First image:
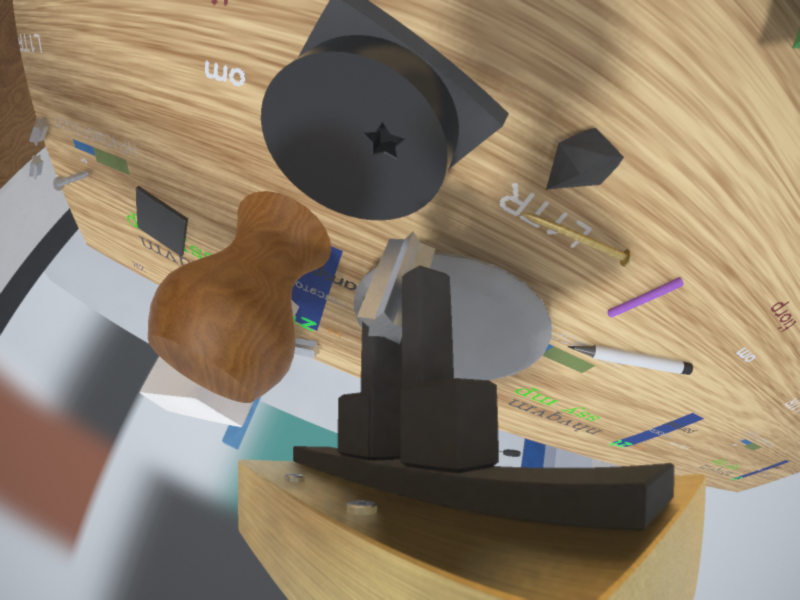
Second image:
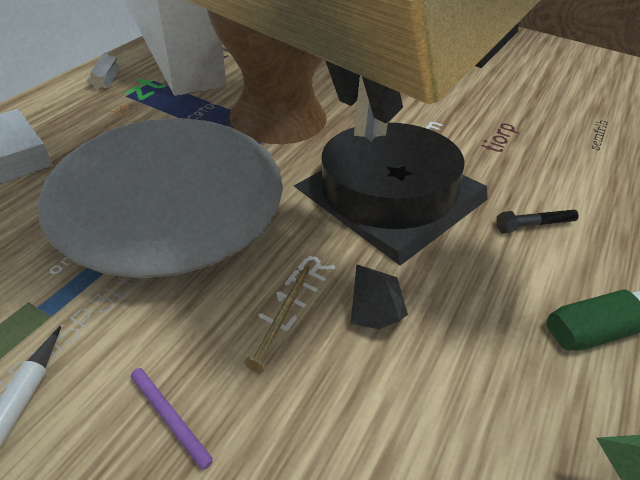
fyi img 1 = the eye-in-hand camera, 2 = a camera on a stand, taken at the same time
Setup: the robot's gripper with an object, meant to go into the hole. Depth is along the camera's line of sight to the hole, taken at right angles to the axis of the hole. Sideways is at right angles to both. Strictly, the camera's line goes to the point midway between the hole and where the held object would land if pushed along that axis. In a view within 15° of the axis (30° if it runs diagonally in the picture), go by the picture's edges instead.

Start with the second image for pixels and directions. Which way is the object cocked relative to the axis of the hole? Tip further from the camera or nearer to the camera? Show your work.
If it were straight, the object would be seen about 61° from end-on
It's seen about 58° from end-on
Its back end leans 61 - 58 = 3° nearer to the camera, so its tip points further from the camera
=> Further
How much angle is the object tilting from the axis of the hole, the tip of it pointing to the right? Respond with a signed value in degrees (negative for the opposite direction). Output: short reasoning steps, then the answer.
Tip at (369, 132)
10 mm back along its center line: (371, 110)
If it were straight, that would be at (370, 109)
The difference has a component of 1.7 px to the right
At about 2.57 px/mm, that's 1.7 / 2.57 = 0.7 mm
Its back end leans asin(0.7 / 10) = 4° that way, so its tip points to the left
=> -4
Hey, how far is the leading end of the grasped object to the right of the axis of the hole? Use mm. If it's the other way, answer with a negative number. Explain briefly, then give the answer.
Tip at (369, 132), hole at (398, 172)
Gap along the axis ≈ 29.8 mm
Pushed straight in, it lands at (365, 192)
Its miss has a component of 30.9 px to the left
Scale that way ≈ 2.21 px/mm
Offset = 30.9 / 2.21 = 14.0 mm
=> -14.0
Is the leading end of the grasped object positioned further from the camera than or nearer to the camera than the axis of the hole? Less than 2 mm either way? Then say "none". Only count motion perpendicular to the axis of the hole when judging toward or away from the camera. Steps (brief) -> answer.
The second image: tip at (369, 132), hole at (398, 172)
The first image: tip at (411, 248), hole at (383, 142)
Let g be the gap along the axis, d the offset away from the second image's camera, and s the offset to the right in the second image
s ≈ -14.0 mm
In the second image it looks 14.8 mm out along the axis: 0.84 g + 0.55 d + 0.02 s = 14.8
In the first image it looks 22.8 mm across the axis (right is positive): -0.84 d - 0.55 s = 22.8
Solving: g = 29.7 mm, d = -18.0 mm
=> Nearer
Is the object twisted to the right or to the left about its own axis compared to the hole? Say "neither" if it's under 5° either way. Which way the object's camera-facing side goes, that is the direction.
neither
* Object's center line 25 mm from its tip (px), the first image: (386, 321)
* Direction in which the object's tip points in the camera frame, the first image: [0.26, -0.78, 0.57]
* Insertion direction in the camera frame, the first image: [0.32, -0.80, 0.51]
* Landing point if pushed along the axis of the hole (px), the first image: (438, 184)
